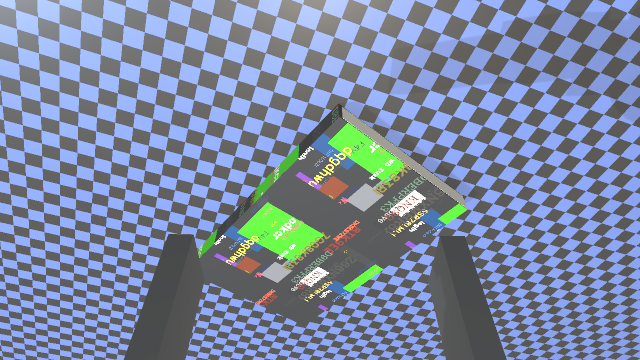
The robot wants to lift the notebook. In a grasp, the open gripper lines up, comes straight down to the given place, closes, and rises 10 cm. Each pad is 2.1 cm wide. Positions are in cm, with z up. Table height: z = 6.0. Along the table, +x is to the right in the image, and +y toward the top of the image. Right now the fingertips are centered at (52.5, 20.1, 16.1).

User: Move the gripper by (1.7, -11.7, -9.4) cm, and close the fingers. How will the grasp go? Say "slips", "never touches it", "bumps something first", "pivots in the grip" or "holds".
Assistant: bumps something first

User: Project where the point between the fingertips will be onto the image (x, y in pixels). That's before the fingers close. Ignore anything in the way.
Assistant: (344, 266)
